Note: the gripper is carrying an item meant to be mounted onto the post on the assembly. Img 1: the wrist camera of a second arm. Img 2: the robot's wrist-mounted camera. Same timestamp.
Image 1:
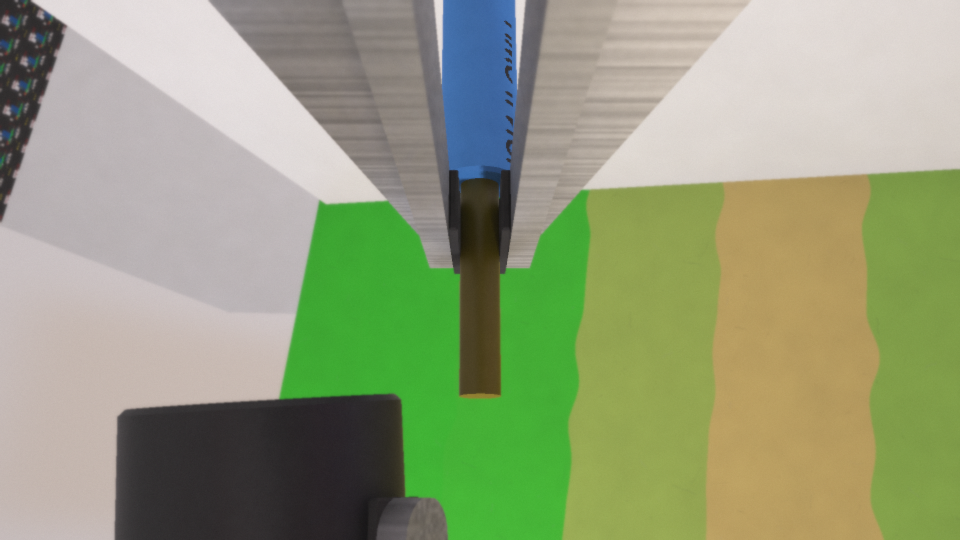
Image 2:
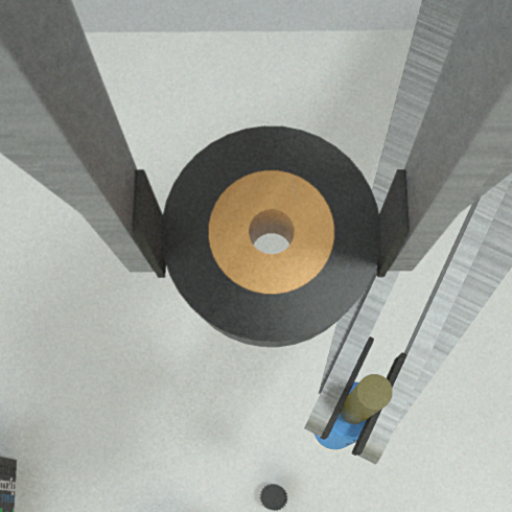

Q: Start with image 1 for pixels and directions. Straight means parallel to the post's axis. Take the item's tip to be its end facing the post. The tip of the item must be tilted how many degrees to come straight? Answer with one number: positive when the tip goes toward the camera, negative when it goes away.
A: -6°
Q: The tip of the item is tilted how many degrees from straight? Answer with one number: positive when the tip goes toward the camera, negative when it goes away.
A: +6°
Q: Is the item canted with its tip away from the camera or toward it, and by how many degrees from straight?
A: Tip toward the camera, 6°
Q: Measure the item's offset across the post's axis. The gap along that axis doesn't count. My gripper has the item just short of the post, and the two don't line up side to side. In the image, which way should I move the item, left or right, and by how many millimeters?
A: Right, 29.3 mm
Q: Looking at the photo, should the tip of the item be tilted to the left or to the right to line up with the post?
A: To the right.
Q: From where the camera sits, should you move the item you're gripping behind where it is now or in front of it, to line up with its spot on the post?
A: Behind
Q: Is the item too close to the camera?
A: Yes.
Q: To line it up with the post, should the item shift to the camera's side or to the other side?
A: the other side
